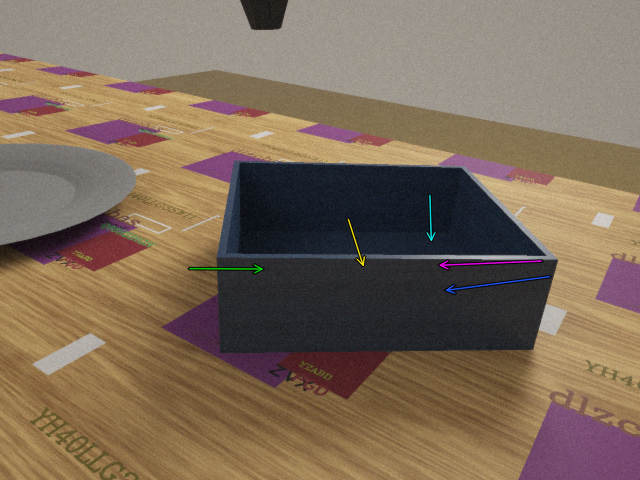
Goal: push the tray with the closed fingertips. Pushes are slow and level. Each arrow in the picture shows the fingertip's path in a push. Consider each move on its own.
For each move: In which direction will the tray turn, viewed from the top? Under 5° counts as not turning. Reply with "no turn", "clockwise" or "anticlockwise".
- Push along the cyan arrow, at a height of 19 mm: clockwise
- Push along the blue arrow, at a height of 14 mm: clockwise
